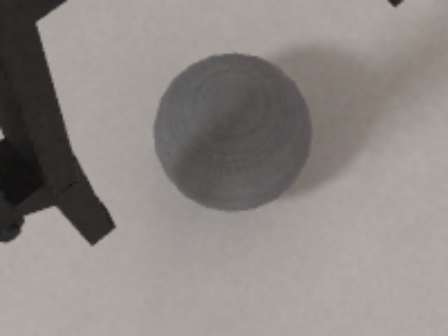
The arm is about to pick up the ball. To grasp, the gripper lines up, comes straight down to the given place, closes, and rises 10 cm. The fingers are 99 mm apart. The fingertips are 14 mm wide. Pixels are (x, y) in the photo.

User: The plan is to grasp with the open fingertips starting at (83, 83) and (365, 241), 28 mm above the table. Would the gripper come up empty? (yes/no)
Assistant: no
